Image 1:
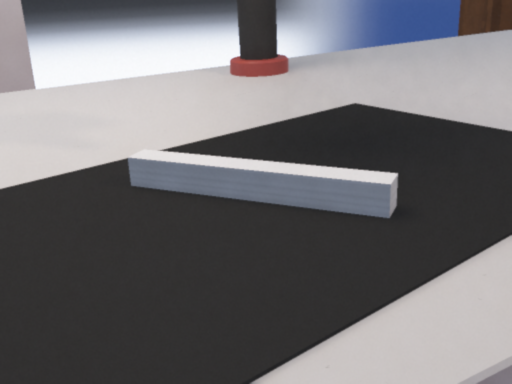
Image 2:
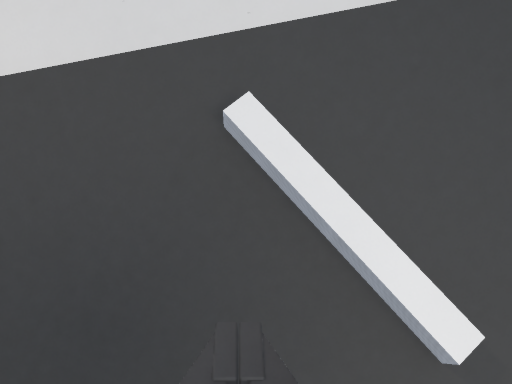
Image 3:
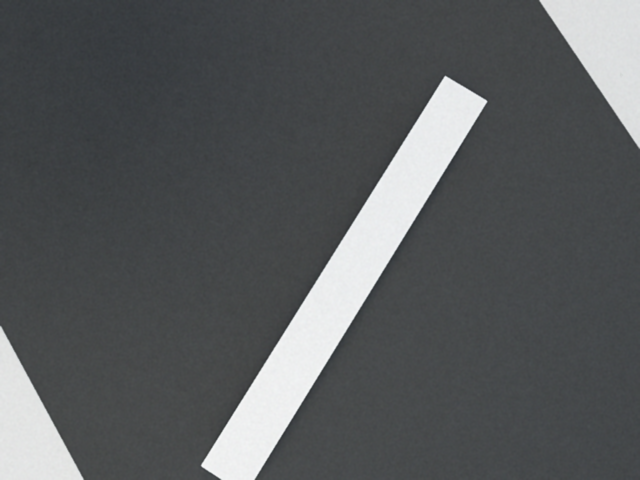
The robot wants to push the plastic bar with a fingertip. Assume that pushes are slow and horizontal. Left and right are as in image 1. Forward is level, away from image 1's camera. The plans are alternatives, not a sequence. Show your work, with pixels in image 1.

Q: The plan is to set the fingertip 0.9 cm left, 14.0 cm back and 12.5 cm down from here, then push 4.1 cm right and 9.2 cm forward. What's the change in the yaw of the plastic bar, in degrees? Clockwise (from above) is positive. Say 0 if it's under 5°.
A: Center of mass: [253, 180]
Path: [281, 216] to [333, 164]
Looking along the push, its line passes 3.8 cm right of the center of mass.
Pushing on the right turns it counterclockwise.
Answer: -44

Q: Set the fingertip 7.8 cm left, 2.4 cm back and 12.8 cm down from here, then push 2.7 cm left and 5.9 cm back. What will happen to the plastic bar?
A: Center of mass: [253, 180]
Path: [185, 164] to [135, 192]
Looking along the push, its line passes 7.3 cm right of the center of mass.
Pushing on the right turns it counterclockwise.
Answer: It slides, and turns counterclockwise by about 25° (seen from above).

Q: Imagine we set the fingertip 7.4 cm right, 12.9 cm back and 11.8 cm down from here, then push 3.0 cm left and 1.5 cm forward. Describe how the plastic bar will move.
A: Center of mass: [253, 180]
Path: [421, 193] to [366, 186]
Looking along the push, its line passes 0.4 cm right of the center of mass.
That leaves almost no lever to turn it.
Answer: It slides along with almost no turn.

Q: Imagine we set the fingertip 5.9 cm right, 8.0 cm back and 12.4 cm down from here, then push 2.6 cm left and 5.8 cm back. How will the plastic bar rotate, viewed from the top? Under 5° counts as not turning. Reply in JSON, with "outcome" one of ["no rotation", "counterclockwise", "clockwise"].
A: Center of mass: [253, 180]
Path: [379, 177] to [354, 211]
Looking along the push, its line passes 7.6 cm left of the center of mass.
Pushing on the left turns it clockwise.
Answer: {"outcome": "clockwise"}
